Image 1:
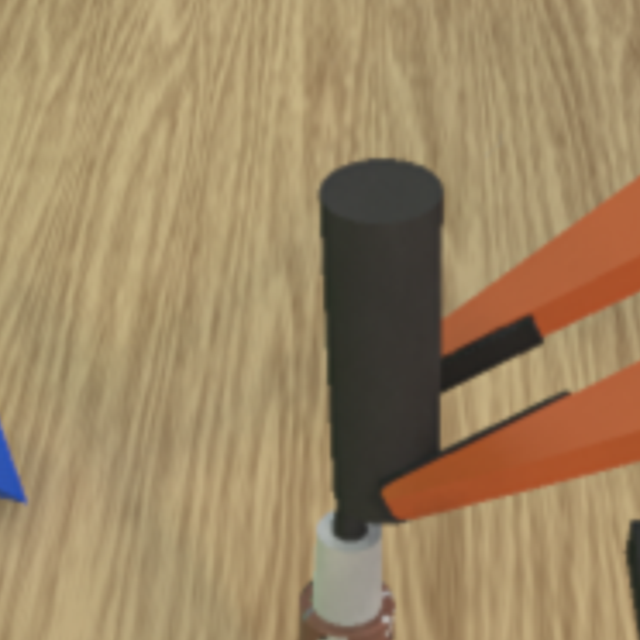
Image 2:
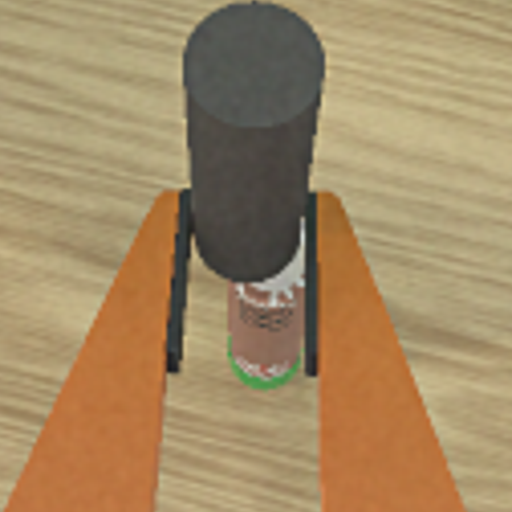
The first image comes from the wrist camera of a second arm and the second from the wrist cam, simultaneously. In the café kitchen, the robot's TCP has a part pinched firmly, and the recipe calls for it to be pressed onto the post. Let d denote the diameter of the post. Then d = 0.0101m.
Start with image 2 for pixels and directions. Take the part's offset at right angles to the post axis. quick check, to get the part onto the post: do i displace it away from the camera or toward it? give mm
away from the camera, 4 mm
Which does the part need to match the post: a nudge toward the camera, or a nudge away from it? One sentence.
It needs a nudge away from the camera.
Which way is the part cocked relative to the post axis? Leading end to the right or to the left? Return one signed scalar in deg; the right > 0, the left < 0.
-0.5
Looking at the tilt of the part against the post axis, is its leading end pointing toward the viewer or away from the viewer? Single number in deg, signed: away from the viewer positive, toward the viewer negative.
-3.0
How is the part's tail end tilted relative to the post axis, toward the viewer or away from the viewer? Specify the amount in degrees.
away, 3.0°
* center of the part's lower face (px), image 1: (386, 490)
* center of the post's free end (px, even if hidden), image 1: (351, 479)
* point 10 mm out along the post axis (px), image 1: (353, 421)
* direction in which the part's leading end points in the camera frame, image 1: [0.03, 0.73, 0.68]
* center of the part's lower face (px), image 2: (247, 233)
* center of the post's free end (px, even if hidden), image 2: (275, 207)
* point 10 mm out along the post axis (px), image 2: (277, 180)
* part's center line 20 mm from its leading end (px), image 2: (249, 170)
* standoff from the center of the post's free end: 1 mm
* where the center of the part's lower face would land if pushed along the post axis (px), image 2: (247, 234)
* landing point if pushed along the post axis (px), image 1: (385, 493)
